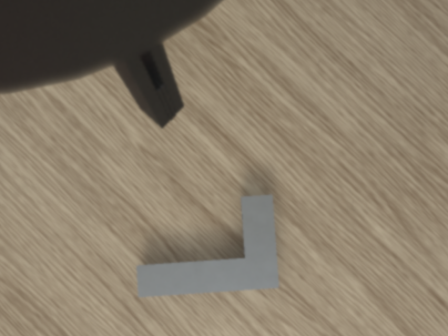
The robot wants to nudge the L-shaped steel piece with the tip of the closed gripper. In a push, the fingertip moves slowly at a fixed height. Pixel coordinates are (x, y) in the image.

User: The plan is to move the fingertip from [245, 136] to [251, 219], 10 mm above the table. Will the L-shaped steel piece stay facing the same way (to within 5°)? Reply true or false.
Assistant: false
